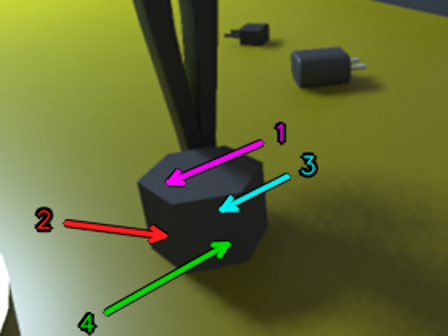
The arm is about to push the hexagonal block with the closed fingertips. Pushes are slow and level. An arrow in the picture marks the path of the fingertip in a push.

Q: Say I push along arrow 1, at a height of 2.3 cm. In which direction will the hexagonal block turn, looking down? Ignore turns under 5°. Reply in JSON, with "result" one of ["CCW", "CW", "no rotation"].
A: {"result": "CCW"}
